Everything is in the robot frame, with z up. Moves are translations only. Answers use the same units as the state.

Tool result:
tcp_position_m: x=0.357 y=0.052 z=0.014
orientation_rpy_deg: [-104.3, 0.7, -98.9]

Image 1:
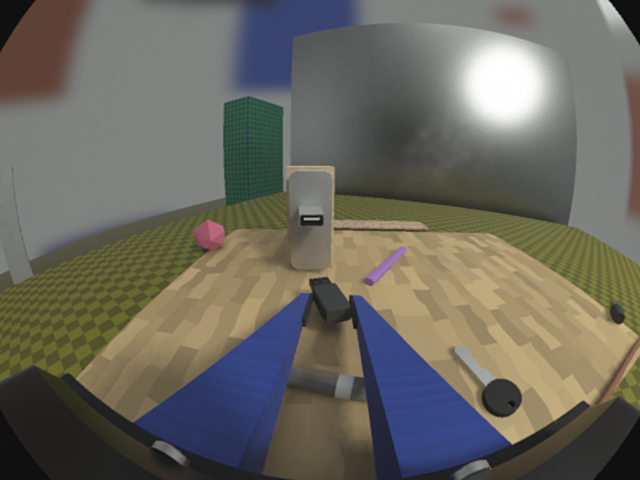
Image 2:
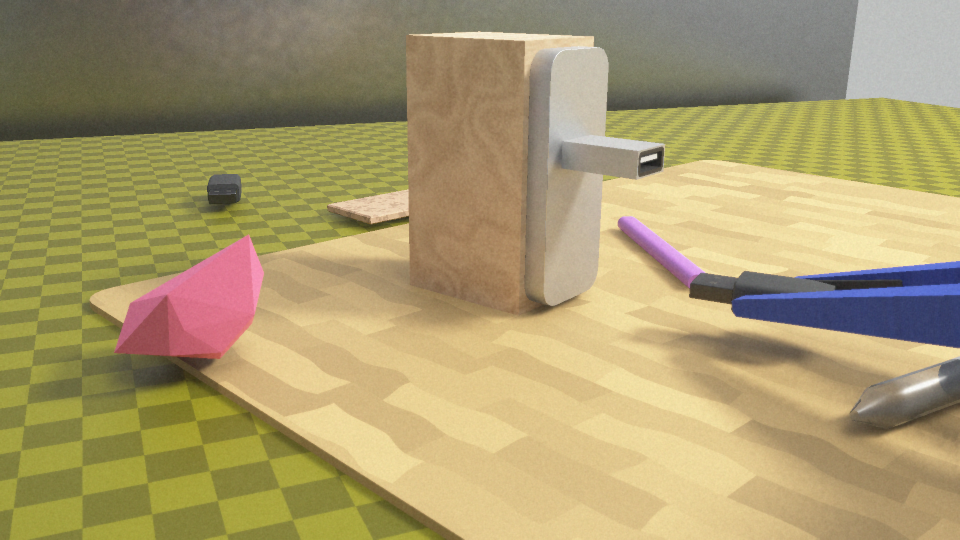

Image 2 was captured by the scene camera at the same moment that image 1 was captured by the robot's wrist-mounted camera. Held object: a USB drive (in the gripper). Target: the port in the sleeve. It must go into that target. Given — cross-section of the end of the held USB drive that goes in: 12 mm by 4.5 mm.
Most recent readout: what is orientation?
[-104.3, 0.7, -98.9]
